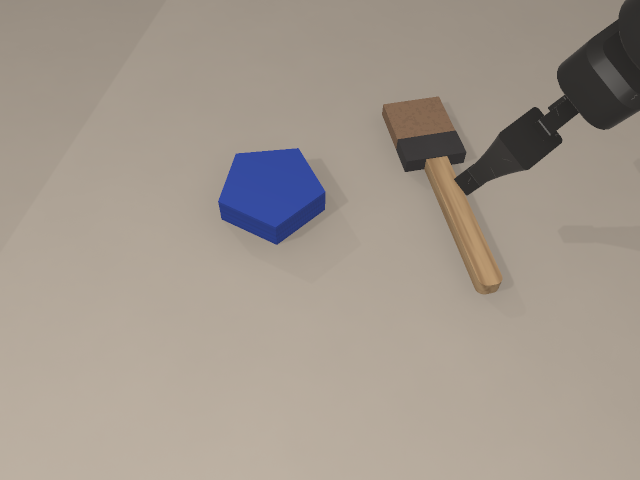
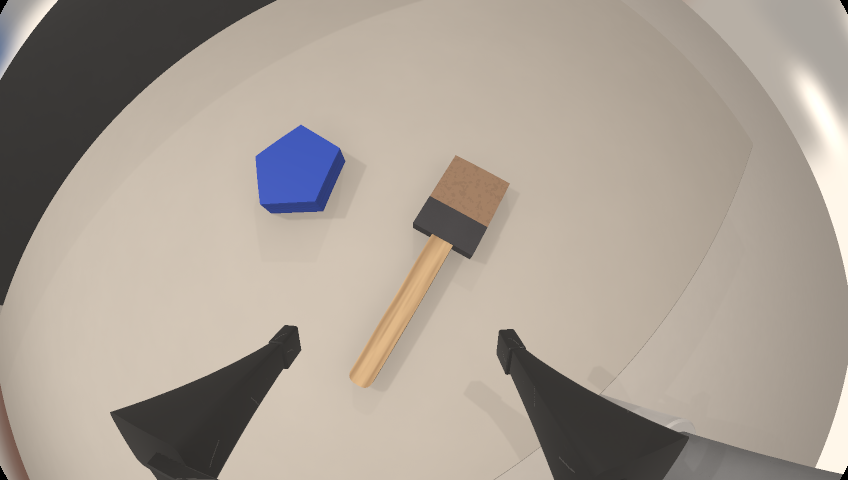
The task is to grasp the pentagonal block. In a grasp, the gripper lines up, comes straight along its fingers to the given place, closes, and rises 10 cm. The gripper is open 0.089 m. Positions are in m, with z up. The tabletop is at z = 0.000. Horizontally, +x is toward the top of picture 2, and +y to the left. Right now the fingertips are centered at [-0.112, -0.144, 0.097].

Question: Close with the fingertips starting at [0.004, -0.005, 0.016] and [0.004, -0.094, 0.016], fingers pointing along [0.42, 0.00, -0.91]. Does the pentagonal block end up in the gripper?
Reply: Yes.
